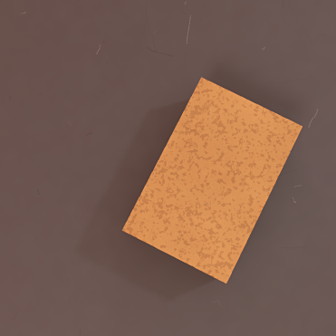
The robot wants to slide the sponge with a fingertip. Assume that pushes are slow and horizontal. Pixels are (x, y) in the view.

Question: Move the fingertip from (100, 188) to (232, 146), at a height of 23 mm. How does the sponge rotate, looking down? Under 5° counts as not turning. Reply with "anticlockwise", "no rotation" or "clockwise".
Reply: clockwise
